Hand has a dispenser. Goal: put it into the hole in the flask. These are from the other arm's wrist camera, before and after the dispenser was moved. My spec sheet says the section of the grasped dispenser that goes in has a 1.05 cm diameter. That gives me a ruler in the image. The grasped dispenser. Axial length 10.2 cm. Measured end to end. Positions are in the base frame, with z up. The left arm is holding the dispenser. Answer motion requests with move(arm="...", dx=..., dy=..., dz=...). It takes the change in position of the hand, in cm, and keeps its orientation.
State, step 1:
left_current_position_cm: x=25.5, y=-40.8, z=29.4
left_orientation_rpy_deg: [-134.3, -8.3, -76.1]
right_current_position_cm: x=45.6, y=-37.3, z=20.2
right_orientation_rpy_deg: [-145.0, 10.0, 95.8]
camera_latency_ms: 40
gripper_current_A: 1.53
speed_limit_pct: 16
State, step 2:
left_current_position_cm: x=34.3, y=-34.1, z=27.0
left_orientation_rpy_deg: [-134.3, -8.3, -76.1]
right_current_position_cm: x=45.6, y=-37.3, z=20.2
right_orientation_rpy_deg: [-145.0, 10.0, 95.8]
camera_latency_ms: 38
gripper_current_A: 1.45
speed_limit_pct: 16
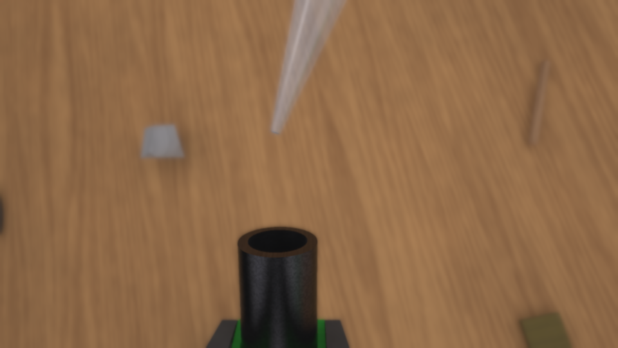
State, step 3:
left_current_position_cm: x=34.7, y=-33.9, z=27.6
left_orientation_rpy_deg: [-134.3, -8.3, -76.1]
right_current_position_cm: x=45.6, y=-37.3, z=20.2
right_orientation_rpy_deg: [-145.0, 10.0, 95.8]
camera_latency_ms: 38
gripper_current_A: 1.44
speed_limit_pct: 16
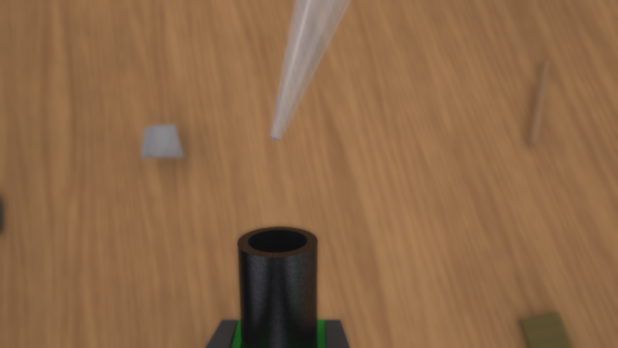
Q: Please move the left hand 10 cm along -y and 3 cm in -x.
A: move(arm="left", dx=-3.0, dy=-10.0, dz=0.0)
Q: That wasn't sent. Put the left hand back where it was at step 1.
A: move(arm="left", dx=-9.2, dy=-6.9, dz=1.8)
